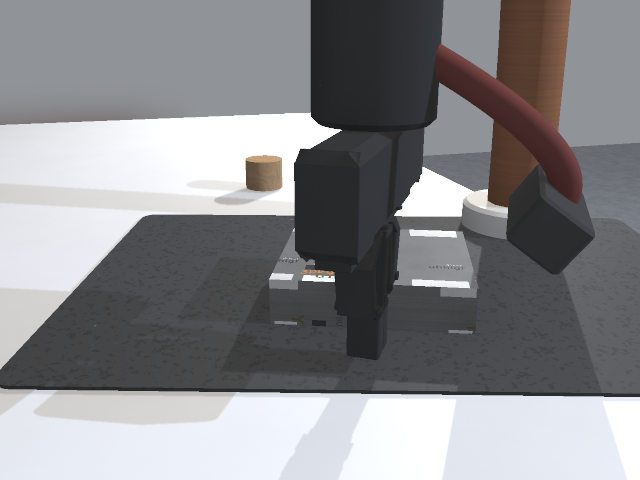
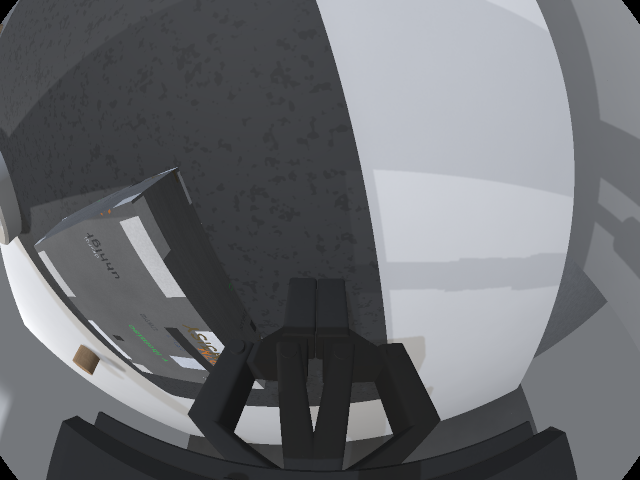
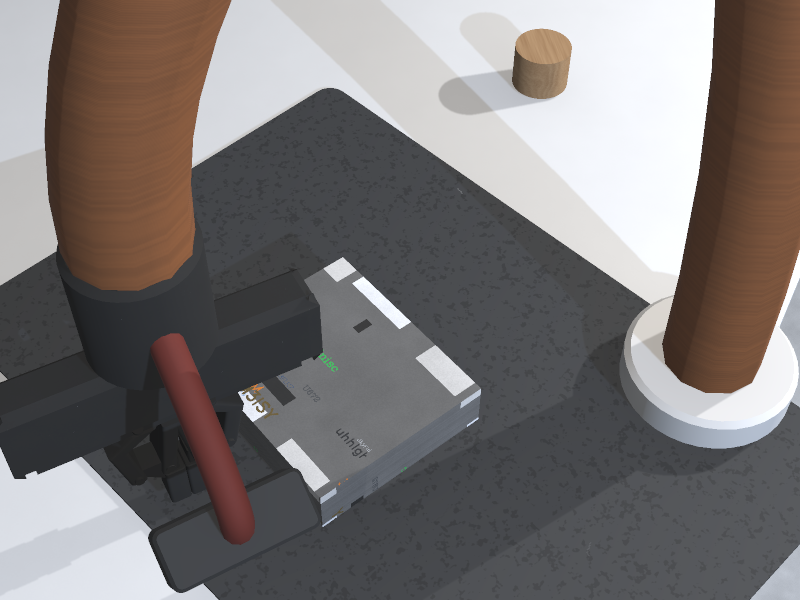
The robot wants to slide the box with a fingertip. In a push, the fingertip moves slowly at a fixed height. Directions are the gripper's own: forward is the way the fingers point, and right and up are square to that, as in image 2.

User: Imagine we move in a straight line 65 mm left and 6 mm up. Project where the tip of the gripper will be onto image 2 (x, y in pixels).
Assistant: (167, 272)

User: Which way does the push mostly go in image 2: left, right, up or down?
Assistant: left

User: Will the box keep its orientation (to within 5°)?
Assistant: No

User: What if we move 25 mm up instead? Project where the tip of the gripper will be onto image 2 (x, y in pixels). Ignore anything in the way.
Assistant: (318, 239)

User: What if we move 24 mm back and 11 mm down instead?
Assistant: (315, 359)

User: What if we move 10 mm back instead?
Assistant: (316, 313)

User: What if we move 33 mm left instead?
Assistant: (236, 288)
